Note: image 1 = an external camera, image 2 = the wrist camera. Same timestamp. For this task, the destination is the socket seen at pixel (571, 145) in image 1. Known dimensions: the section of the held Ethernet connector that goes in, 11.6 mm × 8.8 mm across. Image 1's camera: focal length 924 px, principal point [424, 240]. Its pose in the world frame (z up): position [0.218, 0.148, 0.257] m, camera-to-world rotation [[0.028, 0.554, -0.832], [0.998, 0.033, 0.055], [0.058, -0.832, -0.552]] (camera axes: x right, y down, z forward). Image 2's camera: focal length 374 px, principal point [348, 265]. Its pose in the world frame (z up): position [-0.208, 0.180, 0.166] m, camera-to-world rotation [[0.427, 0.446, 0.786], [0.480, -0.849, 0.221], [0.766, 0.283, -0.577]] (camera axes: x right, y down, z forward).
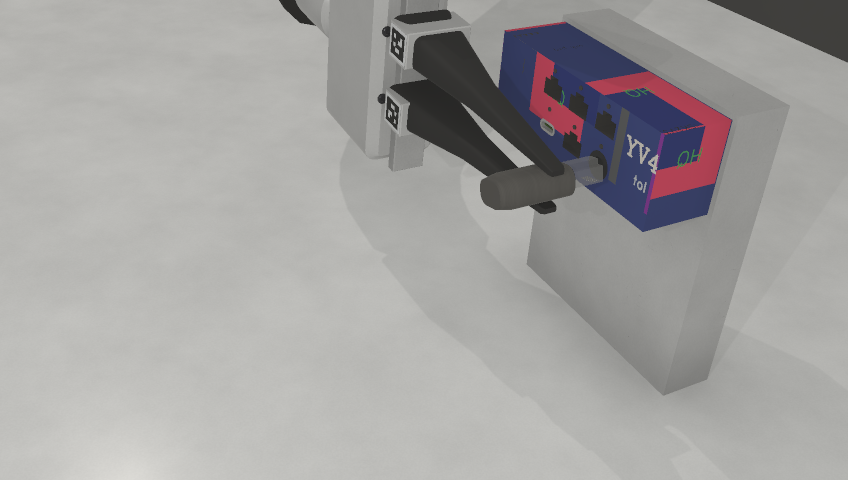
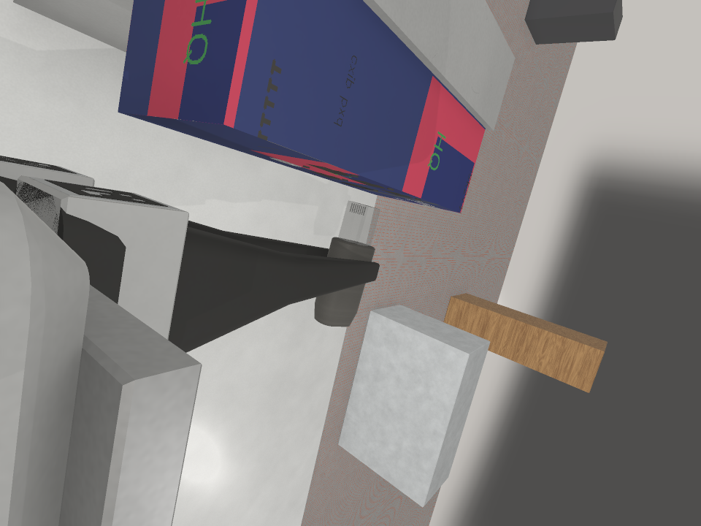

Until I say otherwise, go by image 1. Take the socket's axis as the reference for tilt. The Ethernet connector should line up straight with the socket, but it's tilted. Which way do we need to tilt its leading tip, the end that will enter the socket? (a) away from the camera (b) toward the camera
a
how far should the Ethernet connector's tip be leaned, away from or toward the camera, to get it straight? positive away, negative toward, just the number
+2°
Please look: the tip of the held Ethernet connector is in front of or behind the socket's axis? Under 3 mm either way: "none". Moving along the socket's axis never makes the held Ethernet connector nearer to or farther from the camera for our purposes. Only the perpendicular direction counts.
in front
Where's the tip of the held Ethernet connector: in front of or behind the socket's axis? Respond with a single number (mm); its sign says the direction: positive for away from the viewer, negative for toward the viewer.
-20.4
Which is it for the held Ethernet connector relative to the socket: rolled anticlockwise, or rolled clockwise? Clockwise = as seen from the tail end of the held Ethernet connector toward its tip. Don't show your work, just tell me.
anticlockwise
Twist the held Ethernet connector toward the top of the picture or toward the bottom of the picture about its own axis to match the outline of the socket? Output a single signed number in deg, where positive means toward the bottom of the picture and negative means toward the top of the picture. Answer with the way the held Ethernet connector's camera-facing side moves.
15
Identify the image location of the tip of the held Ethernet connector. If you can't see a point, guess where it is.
[594, 170]
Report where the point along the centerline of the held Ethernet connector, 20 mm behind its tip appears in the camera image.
[552, 179]
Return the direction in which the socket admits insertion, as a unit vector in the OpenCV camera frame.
[0.88, -0.22, 0.42]
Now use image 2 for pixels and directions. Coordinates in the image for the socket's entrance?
[325, 175]
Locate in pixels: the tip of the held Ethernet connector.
[364, 205]
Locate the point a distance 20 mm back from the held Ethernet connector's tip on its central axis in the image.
[350, 254]
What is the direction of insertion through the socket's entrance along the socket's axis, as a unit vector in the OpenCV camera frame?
[0.24, -0.96, -0.15]
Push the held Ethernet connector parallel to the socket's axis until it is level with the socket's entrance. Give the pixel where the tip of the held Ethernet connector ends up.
[368, 189]
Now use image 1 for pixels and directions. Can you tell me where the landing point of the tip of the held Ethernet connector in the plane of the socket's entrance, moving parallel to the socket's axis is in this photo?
[606, 167]
